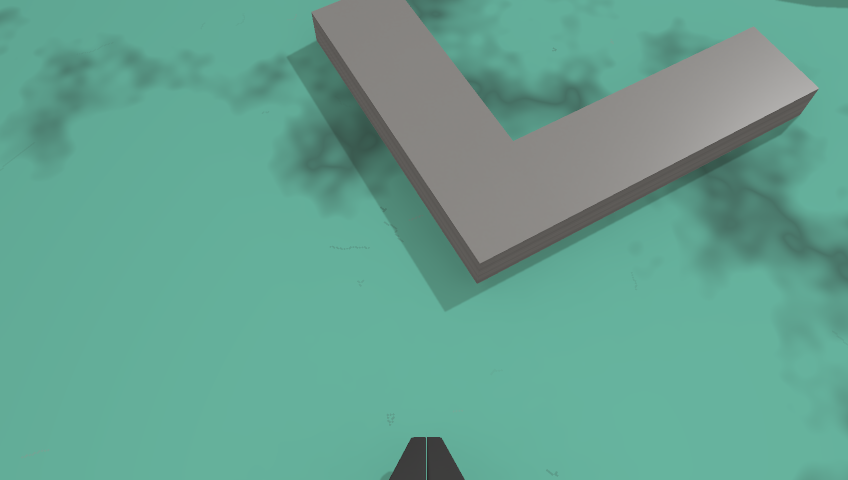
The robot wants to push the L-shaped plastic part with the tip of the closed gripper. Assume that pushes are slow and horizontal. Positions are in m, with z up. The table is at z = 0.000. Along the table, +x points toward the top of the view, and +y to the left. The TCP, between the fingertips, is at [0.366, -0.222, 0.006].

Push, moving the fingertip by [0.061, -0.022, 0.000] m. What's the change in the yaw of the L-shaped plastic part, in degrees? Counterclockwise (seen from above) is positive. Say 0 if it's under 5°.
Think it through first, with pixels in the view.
The push goes from [426, 443] to [517, 182].
In the view, it goes mostly up.
The center of mass is at [537, 122].
The push's line passes through the center of mass.
Pushing up, through the center of mass, slides it with almost no turn.
Answer: 0

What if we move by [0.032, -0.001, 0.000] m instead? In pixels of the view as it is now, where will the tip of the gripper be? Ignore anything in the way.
[432, 294]
